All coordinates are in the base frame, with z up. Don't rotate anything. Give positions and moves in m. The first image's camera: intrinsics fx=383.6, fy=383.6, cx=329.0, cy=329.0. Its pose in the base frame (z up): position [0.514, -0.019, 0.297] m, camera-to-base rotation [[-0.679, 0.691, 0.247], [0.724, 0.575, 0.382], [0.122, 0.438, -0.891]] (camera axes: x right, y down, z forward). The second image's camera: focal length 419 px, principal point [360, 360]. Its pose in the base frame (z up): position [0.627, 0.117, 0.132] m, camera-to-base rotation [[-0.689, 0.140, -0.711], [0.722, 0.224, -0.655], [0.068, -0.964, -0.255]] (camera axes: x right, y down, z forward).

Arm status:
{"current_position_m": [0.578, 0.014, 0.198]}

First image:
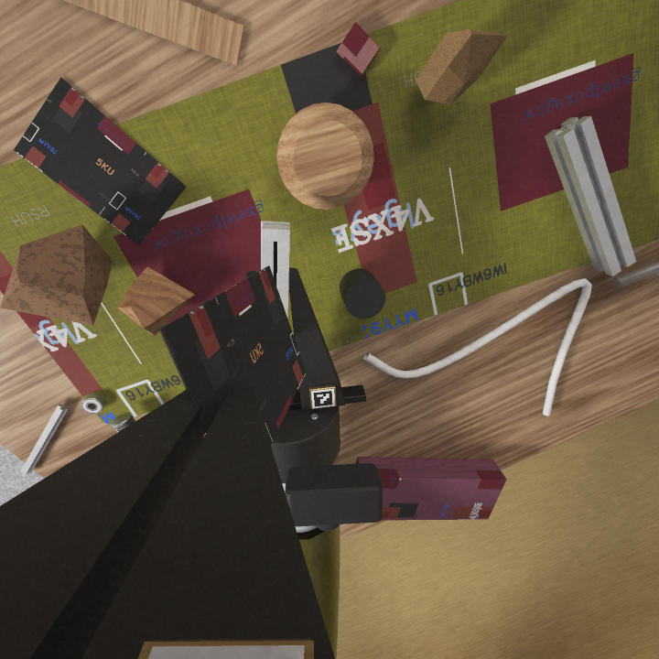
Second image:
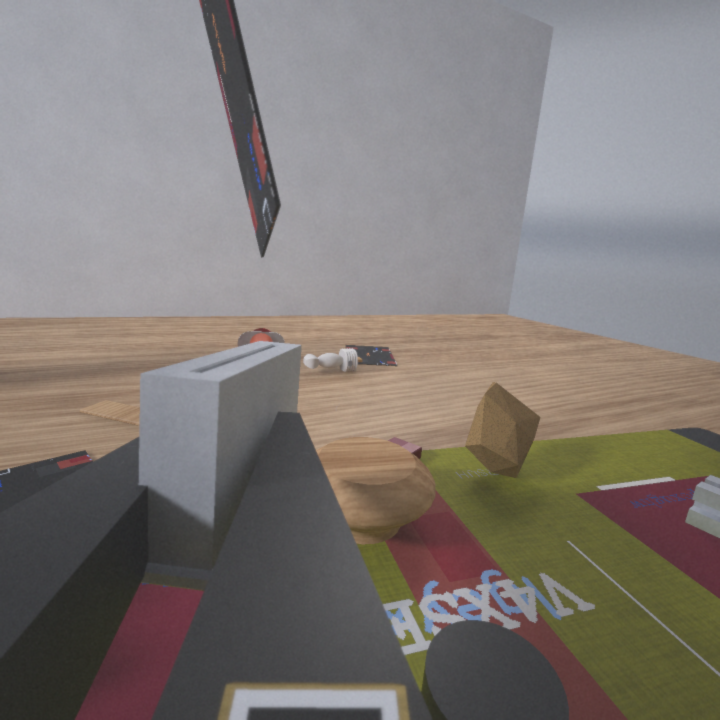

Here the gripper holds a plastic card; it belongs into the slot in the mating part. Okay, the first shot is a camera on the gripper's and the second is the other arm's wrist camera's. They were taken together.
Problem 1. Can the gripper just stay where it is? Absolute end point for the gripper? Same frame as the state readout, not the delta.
[0.578, 0.014, 0.198]
